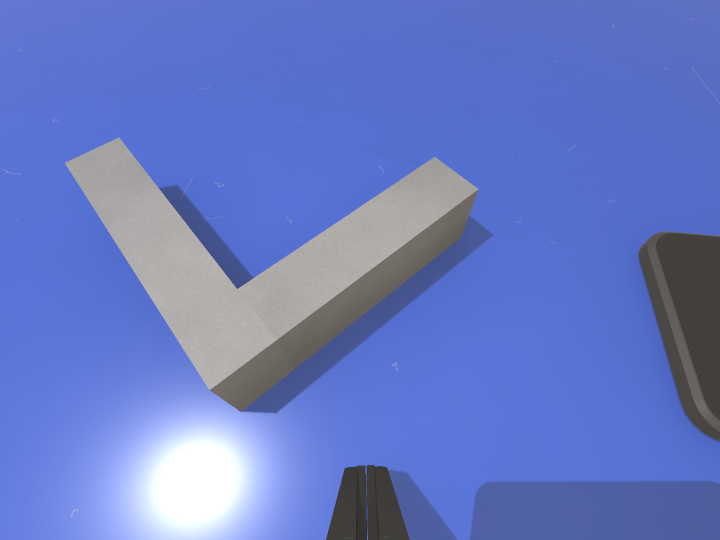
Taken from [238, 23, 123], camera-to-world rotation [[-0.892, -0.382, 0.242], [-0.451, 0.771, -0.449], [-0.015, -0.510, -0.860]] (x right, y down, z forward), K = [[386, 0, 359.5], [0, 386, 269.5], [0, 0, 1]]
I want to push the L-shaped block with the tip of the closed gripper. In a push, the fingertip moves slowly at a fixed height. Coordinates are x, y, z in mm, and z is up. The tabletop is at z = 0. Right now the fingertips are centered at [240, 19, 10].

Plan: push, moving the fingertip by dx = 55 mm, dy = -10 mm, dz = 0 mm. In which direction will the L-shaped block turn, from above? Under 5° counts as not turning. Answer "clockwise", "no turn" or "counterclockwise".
clockwise

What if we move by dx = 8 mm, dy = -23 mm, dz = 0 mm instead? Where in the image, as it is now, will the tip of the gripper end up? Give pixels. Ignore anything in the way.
[377, 383]

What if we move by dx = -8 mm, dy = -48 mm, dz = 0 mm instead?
[458, 330]

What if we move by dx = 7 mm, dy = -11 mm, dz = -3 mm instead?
[361, 423]

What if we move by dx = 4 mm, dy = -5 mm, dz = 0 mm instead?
[360, 448]

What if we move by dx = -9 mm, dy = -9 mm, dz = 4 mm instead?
[414, 455]
